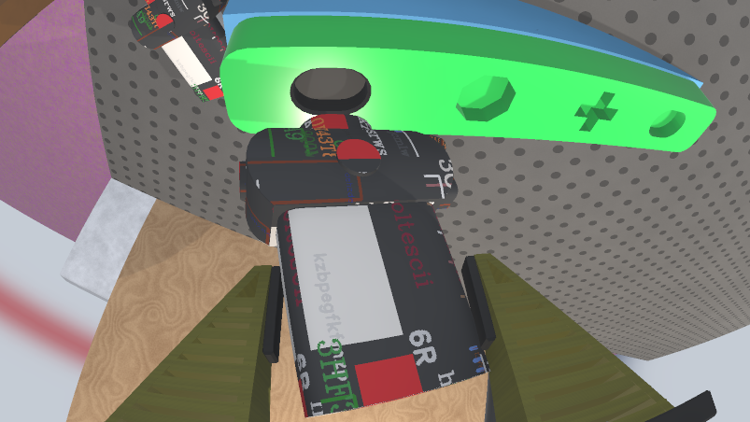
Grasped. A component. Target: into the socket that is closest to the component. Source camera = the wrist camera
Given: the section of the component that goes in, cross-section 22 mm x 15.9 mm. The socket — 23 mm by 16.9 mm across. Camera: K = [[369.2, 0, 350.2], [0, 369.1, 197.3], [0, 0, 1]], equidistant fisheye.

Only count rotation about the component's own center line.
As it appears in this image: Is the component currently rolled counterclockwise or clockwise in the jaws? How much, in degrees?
16 degrees clockwise
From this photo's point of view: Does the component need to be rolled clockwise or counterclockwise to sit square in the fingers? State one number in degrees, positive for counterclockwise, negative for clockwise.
+16
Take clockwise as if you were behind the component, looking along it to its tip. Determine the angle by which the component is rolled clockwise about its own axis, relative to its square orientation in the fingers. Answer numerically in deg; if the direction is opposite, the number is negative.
+16
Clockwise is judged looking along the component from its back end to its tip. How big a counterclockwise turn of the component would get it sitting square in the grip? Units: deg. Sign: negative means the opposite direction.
+16
